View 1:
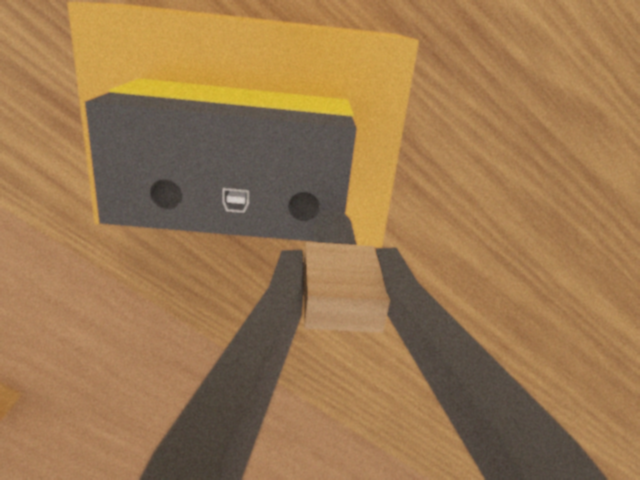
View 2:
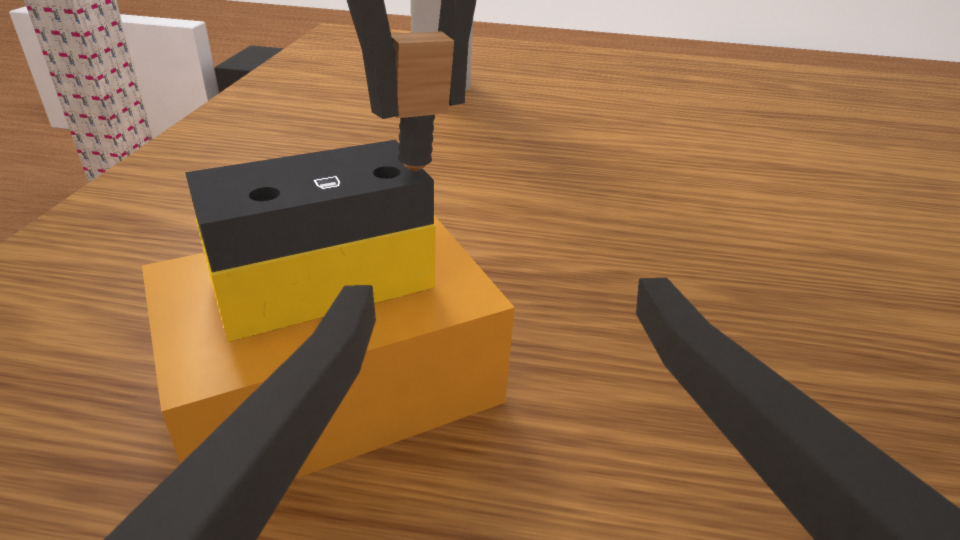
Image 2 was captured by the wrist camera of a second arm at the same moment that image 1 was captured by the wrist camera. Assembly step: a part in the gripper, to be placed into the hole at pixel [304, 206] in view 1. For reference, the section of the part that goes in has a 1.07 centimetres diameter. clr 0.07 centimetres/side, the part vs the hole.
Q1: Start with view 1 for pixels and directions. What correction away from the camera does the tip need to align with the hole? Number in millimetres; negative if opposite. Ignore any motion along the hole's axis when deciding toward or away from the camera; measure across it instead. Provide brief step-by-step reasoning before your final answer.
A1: View 1: tip at (332, 221), hole at (304, 206)
View 2: tip at (414, 169), hole at (386, 172)
Let g be the gap along the axis, d the offset away from view 1's camera, and s the offset to the right in view 1
s ≈ 10.5 mm
In view 1 it looks 5.2 mm out along the axis: 0.38 g + 0.92 d - 0.07 s = 5.2
In view 2 it looks 1.1 mm out along the axis: 0.9 g - 0.4 d + 0.2 s = 1.1
Solving: g = 1.5 mm, d = 5.8 mm
Final answer: -5.8

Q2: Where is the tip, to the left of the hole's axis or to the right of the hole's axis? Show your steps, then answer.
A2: Tip at (332, 221), hole at (304, 206)
Gap along the axis ≈ 1.5 mm
Pushed straight in, it lands at (331, 220)
Its miss has a component of 27.5 px to the right
Scale that way ≈ 2.61 px/mm
Offset = 27.5 / 2.61 = 10.5 mm
Final answer: Right

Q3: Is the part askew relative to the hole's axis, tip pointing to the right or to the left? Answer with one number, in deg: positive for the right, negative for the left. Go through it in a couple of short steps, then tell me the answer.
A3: Tip at (332, 221)
50 mm back along its center line: (344, 300)
If it were straight, that would be at (338, 292)
The difference has a component of 6.0 px to the right
At about 3.47 px/mm, that's 6.0 / 3.47 = 1.7 mm
Its tail end leans asin(1.7 / 50) = 2° that way, so its tip points to the left
Final answer: -2

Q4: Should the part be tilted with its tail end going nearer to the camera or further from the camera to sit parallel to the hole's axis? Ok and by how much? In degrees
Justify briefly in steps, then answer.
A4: Tip at (332, 221)
50 mm back along its center line: (344, 300)
If it were straight, that would be at (338, 292)
The difference has a component of 8.9 px further from the camera
At about 2.93 px/mm, that's 8.9 / 2.93 = 3.0 mm
Its tail end leans asin(3.0 / 50) = 3° that way, so its tip points nearer to the camera
Final answer: 3° nearer

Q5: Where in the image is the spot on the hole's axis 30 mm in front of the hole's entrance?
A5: (302, 241)

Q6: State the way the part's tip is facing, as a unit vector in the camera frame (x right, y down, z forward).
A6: [-0.05, -0.49, 0.87]

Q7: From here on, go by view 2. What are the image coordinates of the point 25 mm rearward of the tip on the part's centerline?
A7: (417, 115)

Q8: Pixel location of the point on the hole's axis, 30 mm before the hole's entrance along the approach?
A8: (383, 105)

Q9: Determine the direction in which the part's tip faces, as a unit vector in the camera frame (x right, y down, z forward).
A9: [-0.11, 0.80, 0.60]

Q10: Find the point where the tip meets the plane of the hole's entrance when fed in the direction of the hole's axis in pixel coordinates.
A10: (414, 172)

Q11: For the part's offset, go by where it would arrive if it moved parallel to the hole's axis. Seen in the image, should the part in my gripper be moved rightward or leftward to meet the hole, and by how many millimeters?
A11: Leftward, 12.0 mm
